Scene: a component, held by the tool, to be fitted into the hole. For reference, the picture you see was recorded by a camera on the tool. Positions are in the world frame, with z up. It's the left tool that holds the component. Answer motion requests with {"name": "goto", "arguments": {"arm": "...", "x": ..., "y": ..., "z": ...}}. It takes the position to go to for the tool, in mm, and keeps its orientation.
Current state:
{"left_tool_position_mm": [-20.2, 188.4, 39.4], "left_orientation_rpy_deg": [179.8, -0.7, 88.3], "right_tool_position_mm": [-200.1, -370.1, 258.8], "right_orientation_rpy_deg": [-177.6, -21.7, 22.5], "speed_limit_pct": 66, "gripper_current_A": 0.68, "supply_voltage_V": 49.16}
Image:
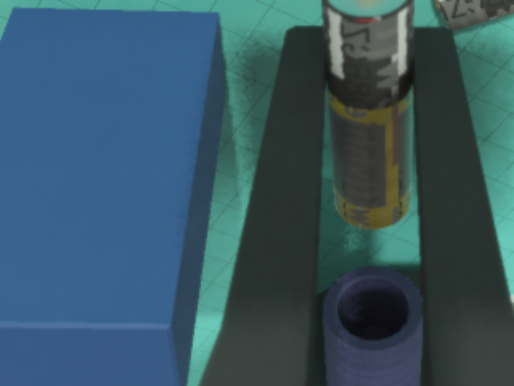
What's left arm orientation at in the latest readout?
[179.8, -0.7, 88.3]
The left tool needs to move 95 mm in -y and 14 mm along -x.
{"name": "goto", "arguments": {"arm": "left", "x": -34.2, "y": 93.4, "z": 39.4}}
